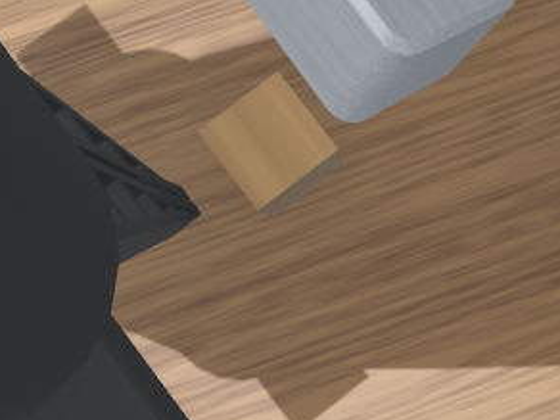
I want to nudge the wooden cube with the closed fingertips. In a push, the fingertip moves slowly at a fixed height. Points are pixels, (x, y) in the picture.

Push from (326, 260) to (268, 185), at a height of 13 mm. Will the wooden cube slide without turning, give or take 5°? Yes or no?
No
